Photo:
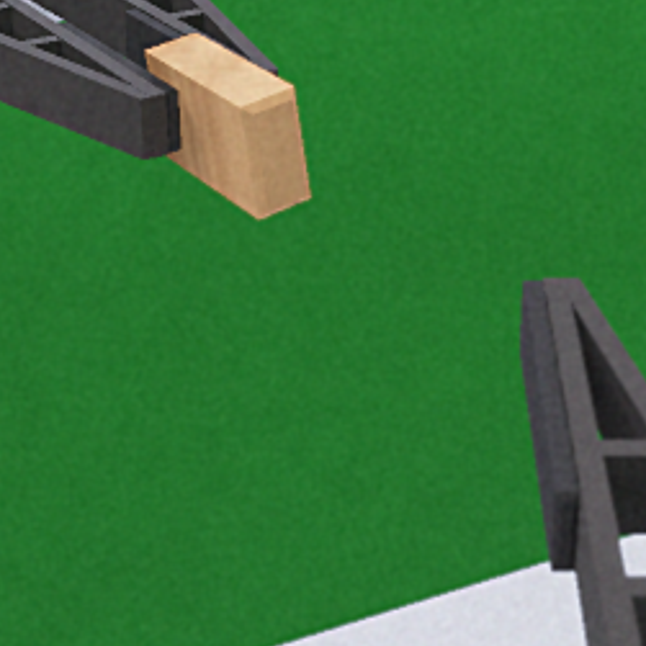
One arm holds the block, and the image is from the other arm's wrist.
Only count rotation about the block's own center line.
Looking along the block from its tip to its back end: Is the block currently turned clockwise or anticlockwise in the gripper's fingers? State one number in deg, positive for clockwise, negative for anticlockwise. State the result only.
-9
